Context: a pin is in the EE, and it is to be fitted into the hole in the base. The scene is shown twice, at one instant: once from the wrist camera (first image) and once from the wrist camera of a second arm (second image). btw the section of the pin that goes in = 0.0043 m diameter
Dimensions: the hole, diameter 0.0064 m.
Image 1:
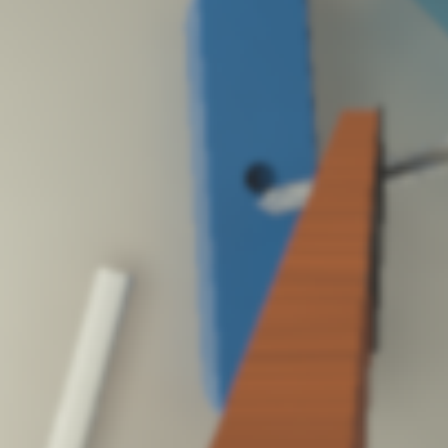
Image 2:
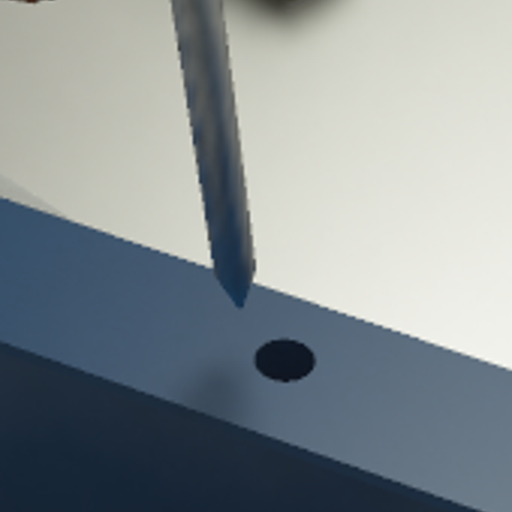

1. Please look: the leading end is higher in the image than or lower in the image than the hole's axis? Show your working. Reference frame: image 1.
Leading end at [261, 206], hole at [260, 178]
Gap along the axis ≈ 4.4 mm
Pushed straight in, it lands at [258, 207]
Its miss has a component of 29.3 px down in the image
Scale that way ≈ 5.27 px/mm
Offset = 29.3 / 5.27 = 5.6 mm
So: Lower
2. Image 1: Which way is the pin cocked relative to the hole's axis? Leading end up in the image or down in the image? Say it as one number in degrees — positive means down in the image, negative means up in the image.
+3
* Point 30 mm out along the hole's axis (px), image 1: [285, 161]
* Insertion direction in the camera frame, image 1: [-0.28, 0.17, 0.95]
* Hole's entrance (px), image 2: [284, 360]
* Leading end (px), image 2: [240, 306]
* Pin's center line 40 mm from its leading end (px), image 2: [200, 28]
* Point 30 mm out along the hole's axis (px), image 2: [295, 105]
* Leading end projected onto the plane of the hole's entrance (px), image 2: [239, 339]
